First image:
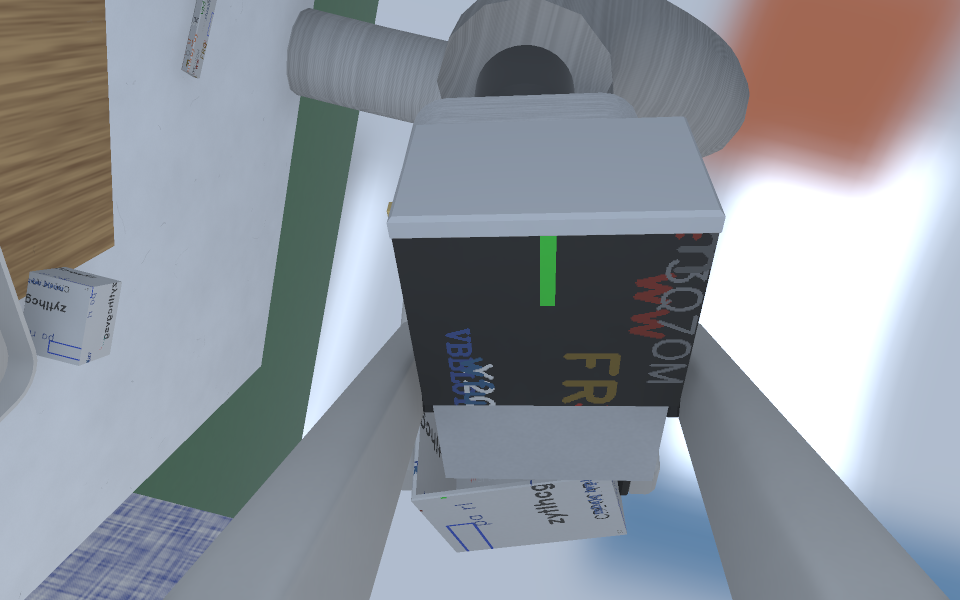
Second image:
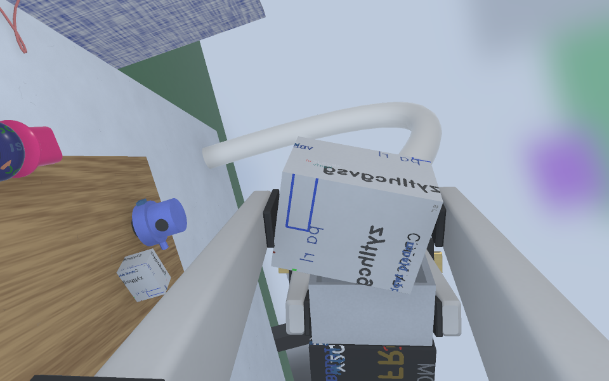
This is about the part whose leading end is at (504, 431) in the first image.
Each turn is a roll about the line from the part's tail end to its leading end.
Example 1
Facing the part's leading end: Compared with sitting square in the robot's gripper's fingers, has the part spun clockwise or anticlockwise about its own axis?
anticlockwise
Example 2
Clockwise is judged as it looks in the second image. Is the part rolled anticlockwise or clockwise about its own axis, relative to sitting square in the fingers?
clockwise
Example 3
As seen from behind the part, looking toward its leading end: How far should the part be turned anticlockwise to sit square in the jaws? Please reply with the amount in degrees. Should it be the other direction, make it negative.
3
